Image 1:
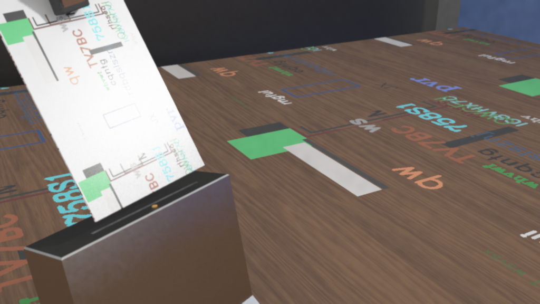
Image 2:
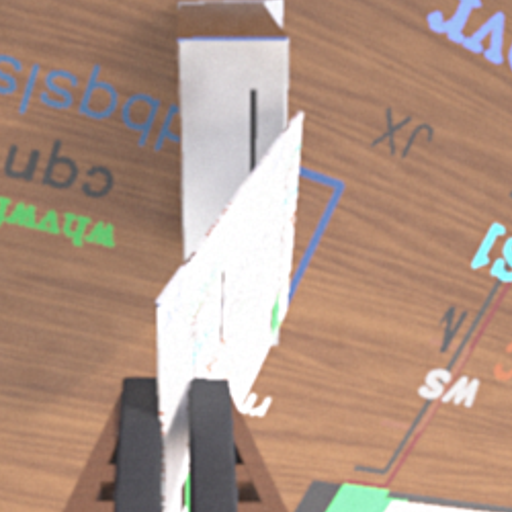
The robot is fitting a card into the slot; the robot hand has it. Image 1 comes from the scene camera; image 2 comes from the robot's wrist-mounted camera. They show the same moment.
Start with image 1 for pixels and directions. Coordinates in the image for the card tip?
(154, 191)
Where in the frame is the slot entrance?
(148, 205)
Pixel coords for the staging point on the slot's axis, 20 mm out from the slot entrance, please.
(137, 158)
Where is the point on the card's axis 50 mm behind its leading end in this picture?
(95, 73)
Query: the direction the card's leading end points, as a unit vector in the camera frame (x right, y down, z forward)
[0.44, 0.90, 0.06]
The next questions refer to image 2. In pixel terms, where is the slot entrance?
(252, 195)
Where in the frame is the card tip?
(292, 216)
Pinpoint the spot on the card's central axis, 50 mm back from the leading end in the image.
(231, 326)
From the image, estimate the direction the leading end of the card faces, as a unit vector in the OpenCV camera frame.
[0.34, -0.59, 0.73]
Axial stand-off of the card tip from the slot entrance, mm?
7.9 mm
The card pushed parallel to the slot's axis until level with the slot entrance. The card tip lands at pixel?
(288, 204)
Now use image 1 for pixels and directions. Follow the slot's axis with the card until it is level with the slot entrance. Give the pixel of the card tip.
(158, 210)
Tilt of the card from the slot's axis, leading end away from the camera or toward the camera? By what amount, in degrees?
Toward, 15.3 degrees
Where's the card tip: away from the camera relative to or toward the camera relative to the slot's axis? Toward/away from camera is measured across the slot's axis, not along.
Toward
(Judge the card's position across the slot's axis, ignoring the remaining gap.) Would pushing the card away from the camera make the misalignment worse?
No
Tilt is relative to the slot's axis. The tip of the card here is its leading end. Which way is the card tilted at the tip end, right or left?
Right
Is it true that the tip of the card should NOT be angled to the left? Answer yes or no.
no
